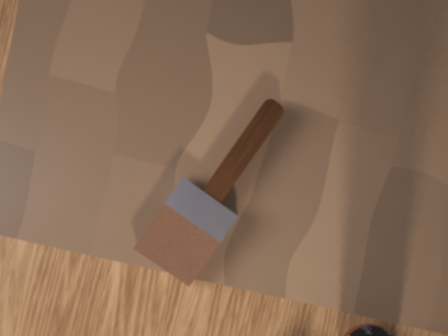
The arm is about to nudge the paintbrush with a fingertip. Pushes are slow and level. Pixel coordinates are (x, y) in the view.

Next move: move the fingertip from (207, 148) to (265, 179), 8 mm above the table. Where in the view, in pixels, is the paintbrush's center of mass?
(206, 204)

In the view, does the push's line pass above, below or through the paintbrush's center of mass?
Above it

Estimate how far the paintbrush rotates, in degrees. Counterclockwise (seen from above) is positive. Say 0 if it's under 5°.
-28
